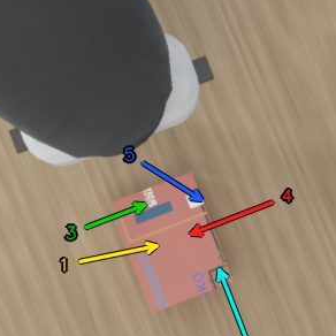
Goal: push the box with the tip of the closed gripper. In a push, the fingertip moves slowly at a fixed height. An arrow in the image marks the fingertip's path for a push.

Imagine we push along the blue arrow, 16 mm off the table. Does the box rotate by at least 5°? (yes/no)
yes
